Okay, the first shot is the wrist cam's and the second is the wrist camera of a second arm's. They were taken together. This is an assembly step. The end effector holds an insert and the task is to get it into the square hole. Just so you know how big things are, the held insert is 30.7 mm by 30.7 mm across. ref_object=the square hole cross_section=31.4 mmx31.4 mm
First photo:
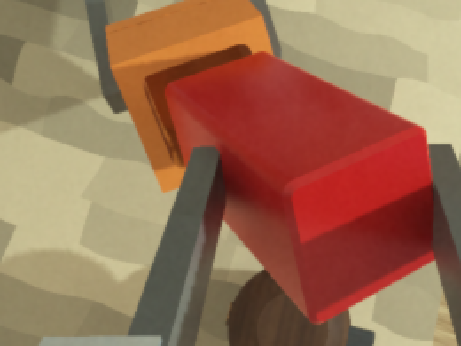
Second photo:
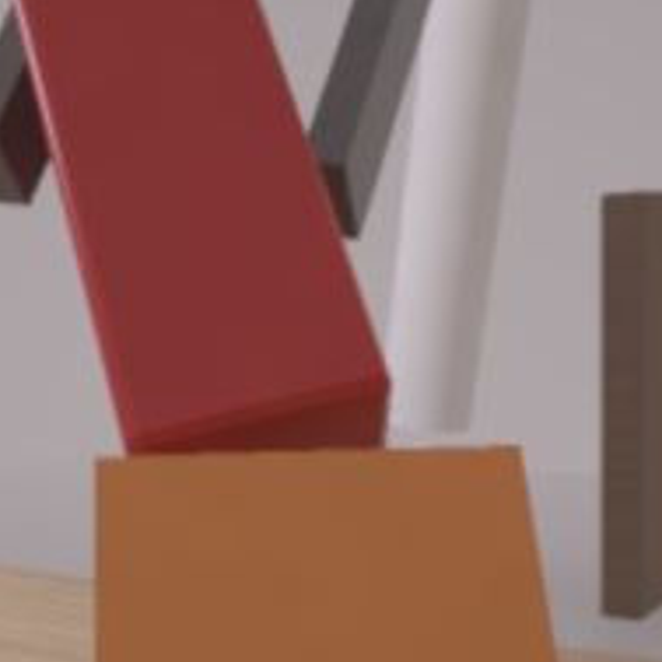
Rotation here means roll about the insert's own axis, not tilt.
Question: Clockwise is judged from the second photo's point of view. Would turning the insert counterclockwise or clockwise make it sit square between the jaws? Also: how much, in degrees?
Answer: Counterclockwise, 10°
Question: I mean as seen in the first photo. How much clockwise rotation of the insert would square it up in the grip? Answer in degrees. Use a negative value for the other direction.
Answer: 10
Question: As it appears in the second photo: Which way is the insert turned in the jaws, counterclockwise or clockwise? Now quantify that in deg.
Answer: Clockwise, 10°
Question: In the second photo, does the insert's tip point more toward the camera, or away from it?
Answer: Toward
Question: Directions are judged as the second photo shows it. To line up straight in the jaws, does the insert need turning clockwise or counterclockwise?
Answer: Counterclockwise
